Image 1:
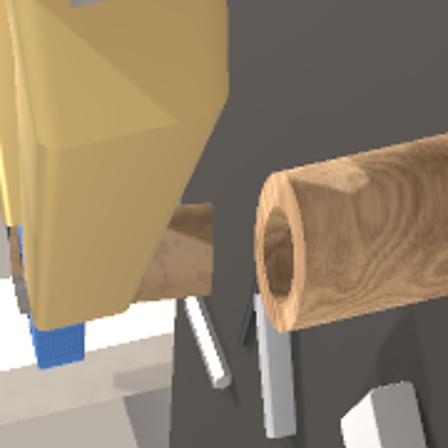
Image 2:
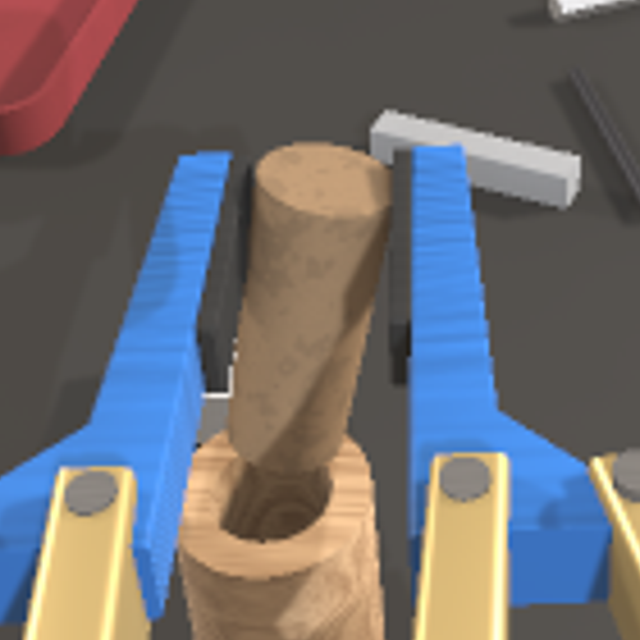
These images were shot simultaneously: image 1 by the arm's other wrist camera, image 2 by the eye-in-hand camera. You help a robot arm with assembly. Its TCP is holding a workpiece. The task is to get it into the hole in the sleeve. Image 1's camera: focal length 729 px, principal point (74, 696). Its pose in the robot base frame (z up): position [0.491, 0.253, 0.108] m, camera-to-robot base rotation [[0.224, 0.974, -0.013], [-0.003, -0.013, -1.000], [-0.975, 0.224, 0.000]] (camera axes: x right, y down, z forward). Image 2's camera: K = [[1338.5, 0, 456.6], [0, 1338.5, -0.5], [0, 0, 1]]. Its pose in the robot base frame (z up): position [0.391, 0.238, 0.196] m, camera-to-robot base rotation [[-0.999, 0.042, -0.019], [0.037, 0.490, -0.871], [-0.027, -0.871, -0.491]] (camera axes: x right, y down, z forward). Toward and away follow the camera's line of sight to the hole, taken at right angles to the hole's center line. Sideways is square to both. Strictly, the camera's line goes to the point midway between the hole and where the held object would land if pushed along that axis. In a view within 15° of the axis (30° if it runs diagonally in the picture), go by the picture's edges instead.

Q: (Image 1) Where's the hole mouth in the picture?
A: (278, 256)
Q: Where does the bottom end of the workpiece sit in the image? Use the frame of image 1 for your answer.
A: (210, 250)
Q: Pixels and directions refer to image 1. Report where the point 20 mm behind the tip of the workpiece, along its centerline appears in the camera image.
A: (107, 259)
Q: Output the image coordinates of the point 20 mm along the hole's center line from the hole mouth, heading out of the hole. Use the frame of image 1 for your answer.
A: (178, 279)
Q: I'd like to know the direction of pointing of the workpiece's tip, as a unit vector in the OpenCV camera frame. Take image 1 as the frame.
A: [0.99, -0.01, -0.13]
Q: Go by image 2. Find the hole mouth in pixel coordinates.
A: (271, 491)
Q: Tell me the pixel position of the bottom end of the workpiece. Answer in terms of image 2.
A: (285, 431)
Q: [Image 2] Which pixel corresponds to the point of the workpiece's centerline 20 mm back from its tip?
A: (307, 301)
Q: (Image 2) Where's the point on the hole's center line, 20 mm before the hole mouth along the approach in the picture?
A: (256, 383)
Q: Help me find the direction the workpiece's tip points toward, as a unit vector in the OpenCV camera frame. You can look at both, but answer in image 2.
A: [-0.18, 0.92, 0.36]
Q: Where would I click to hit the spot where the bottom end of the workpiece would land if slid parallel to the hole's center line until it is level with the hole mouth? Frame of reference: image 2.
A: (294, 500)
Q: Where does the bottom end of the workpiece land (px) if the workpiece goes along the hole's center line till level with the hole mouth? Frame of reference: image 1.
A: (277, 235)
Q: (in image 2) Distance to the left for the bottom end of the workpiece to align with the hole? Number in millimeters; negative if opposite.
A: 2.8
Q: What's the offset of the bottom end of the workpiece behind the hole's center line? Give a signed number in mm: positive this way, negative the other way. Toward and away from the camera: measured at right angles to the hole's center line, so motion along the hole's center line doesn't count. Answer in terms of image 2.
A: -2.3
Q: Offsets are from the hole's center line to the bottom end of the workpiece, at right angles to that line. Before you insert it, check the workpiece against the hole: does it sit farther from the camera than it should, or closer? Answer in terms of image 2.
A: Closer
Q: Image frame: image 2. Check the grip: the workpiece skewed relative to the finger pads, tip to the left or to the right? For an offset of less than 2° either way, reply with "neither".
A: Left
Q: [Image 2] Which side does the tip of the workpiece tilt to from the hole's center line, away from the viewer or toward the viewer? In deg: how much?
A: 5° toward
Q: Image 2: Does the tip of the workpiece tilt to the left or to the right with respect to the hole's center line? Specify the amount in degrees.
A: 14° left
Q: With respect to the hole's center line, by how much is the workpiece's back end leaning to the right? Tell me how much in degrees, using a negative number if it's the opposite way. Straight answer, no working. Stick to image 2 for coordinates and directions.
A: 14
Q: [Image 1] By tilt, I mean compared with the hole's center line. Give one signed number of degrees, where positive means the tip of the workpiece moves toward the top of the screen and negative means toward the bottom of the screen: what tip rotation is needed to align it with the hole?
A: 7
